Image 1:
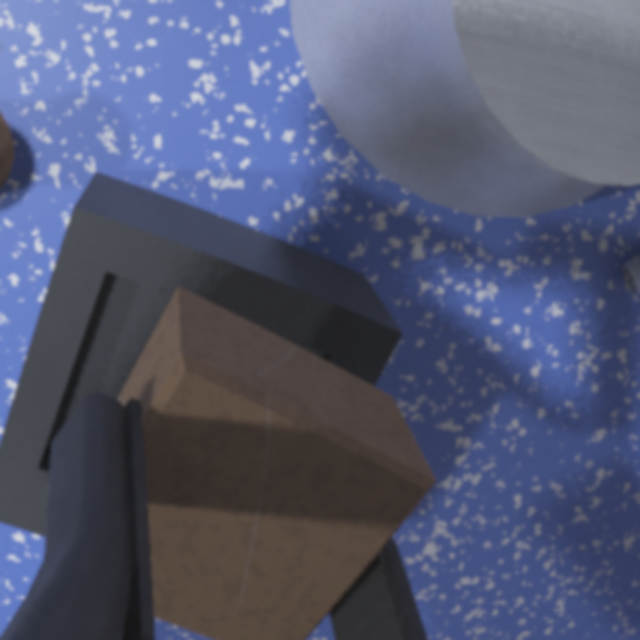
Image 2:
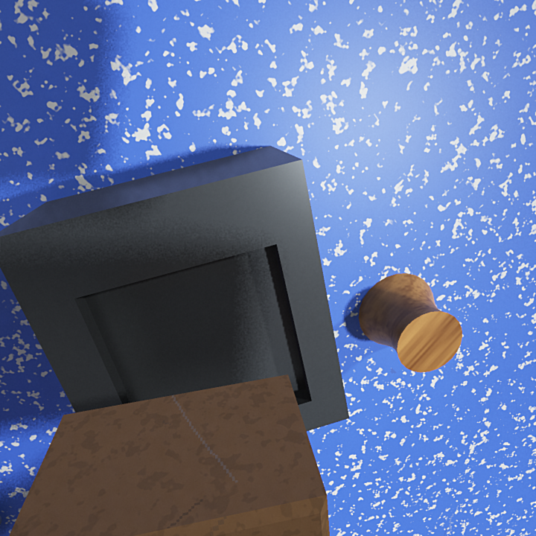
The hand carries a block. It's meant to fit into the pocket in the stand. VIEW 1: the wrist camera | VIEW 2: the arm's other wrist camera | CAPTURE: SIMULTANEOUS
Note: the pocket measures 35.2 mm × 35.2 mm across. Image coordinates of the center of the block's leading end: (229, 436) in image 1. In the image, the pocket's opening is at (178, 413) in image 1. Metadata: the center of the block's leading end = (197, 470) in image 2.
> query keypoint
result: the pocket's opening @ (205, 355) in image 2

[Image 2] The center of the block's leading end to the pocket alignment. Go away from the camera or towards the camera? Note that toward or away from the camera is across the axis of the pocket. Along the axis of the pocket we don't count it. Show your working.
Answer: Image 2: leading end at (197, 470), pocket at (205, 355)
Image 1: leading end at (229, 436), pocket at (178, 413)
Let g be the gap along the axis, d the offset away from image 2's camera, and s the offset to the right in image 2
s ≈ -2.1 mm
In image 2 it looks 17.1 mm out along the axis: 0.54 g + 0.84 d + 0.02 s = 17.1
In image 1 it looks 2.7 mm out along the axis: 0.46 g - 0.74 d - 0.49 s = 2.7
Solving: g = 17.9 mm, d = 8.9 mm
Answer: Towards

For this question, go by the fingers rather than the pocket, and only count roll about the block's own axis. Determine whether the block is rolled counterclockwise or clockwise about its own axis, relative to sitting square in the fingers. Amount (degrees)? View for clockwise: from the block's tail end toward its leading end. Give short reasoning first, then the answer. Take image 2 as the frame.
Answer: Across its leading end, its midline runs from (102, 489) to (289, 452)
Square in the fingers, that would run from (99, 482) to (289, 459)
So it's rolled about 6° counterclockwise
Answer: Counterclockwise, 6 deg

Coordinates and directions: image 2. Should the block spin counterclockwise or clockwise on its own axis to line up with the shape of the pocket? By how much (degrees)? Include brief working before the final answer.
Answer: Across its leading end, its midline runs from (102, 489) to (289, 452)
Matched to the pocket, that would run from (105, 496) to (287, 444)
So it's rolled about 6° clockwise
Answer: Counterclockwise, 6 deg

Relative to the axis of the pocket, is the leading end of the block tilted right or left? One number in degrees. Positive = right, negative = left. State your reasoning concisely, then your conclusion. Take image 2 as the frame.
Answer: Leading end at (197, 470)
10 mm back along its center line: (196, 532)
If it were straight, that would be at (198, 531)
The difference has a component of 1.9 px left
At about 7.82 px/mm, that's 1.9 / 7.82 = 0.2 mm
Its tail end leans asin(0.2 / 10) = 1° that way, so its leading end points right
Answer: +1

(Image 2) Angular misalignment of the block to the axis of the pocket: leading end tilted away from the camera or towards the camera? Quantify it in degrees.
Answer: 0 deg

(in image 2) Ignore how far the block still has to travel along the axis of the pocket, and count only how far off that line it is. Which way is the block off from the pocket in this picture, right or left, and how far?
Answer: Left, 2.1 mm
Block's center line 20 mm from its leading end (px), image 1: (240, 529)
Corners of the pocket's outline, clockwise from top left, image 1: (105, 271), (331, 355), (238, 535), (37, 468)
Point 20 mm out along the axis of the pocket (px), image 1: (176, 484)
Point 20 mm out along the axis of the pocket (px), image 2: (210, 432)
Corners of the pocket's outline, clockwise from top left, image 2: (74, 298), (276, 244), (311, 400), (144, 451)
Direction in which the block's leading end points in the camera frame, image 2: [-0.15, -0.36, 0.92]
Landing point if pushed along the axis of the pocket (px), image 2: (196, 395)
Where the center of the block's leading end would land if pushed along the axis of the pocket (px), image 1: (224, 377)
